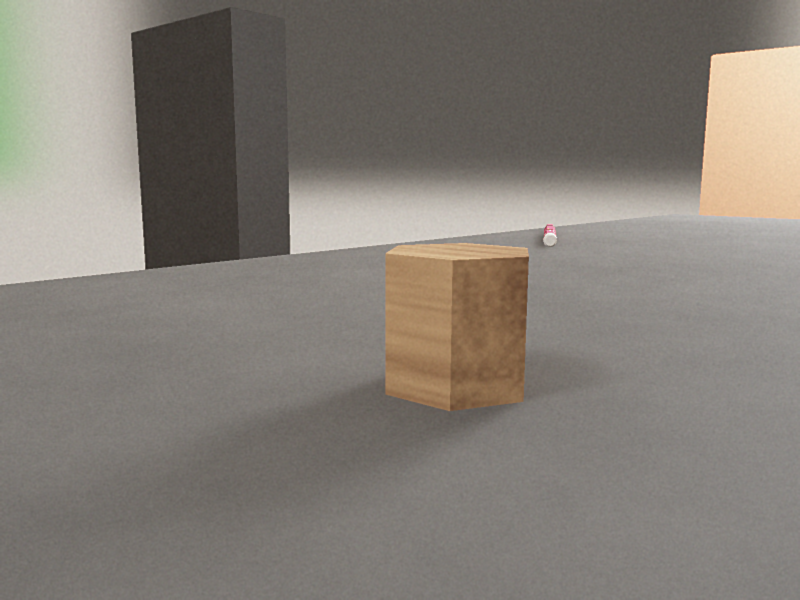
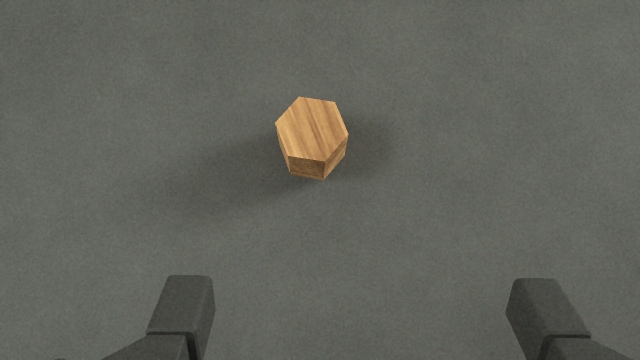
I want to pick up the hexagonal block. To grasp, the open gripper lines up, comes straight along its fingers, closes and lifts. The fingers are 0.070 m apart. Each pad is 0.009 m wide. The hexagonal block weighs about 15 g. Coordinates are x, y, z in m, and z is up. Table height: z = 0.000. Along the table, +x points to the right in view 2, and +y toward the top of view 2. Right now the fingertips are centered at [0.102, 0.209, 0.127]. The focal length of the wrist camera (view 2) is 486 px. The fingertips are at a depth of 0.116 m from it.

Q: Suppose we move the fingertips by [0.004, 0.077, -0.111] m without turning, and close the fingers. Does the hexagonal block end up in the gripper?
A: Yes.

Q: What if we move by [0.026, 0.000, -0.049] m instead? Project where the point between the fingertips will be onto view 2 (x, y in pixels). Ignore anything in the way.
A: [425, 301]

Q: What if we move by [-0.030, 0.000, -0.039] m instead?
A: [255, 300]

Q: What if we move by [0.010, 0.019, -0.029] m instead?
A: [385, 236]

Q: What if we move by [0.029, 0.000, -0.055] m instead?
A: [429, 302]

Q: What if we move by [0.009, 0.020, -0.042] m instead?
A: [375, 239]

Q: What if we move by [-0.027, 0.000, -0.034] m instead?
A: [262, 300]

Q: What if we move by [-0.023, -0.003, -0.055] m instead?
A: [280, 310]

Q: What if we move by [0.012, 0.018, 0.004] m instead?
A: [409, 217]
